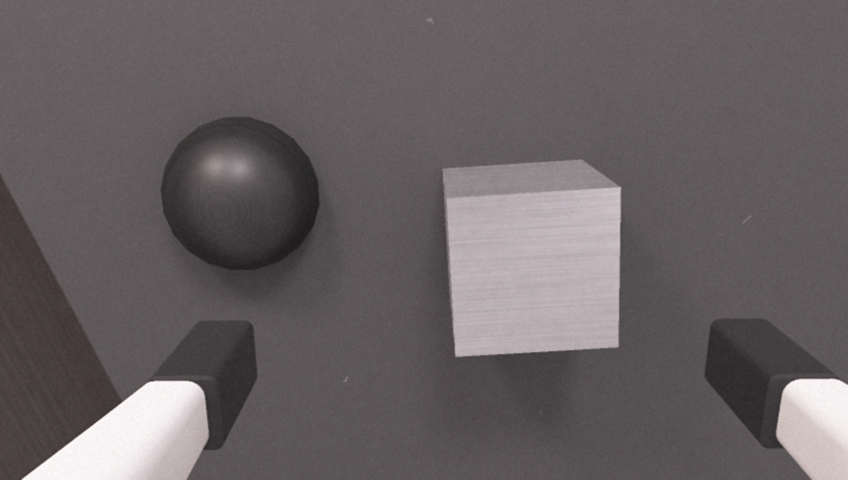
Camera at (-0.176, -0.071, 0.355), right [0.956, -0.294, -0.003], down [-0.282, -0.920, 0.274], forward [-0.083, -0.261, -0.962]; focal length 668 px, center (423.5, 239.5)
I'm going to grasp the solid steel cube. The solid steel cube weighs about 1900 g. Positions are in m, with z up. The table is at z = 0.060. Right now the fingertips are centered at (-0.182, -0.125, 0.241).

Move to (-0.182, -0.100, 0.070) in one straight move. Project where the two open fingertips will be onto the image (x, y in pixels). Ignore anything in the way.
(333, 123) and (531, 122)

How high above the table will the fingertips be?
0.010 m

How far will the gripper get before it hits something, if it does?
All the way

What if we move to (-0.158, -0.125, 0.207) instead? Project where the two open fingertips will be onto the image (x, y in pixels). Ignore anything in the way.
(388, 259) and (748, 258)

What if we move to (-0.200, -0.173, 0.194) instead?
(301, 446) and (606, 445)

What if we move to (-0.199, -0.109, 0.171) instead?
(239, 209) and (535, 207)

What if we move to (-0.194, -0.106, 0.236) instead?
(168, 263) and (615, 261)

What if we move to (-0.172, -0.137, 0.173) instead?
(360, 272) and (651, 271)

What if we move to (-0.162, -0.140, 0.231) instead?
(387, 363) and (798, 361)

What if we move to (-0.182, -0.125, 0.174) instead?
(313, 249) and (611, 248)
